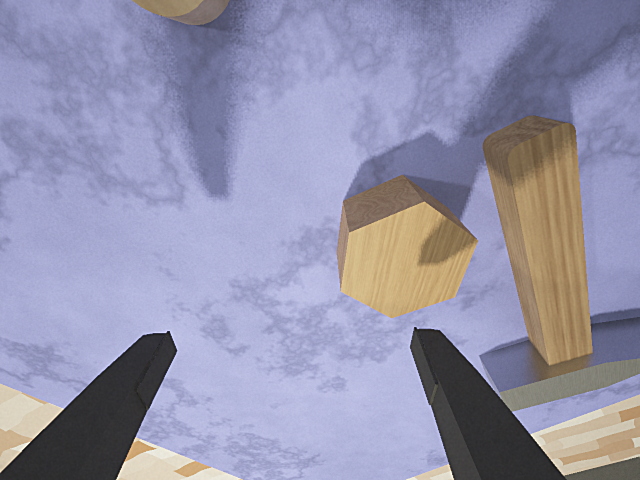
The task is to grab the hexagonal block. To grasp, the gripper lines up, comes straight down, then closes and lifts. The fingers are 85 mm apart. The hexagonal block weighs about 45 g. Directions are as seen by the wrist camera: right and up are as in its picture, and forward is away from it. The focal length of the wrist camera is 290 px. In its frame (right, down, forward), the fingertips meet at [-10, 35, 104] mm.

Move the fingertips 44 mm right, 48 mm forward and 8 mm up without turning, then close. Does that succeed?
No

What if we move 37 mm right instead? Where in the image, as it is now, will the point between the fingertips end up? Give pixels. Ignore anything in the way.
[396, 338]

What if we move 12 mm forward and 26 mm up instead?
[295, 262]

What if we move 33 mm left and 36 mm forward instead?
[231, 313]

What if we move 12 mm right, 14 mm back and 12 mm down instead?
[328, 391]
